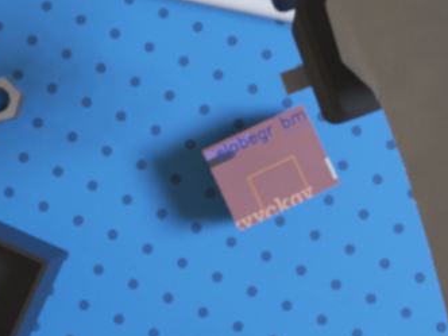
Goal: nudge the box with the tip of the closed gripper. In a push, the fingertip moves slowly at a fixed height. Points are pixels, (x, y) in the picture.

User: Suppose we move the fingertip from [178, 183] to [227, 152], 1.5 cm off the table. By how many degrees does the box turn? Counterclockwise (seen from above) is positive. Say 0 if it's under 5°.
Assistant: -17
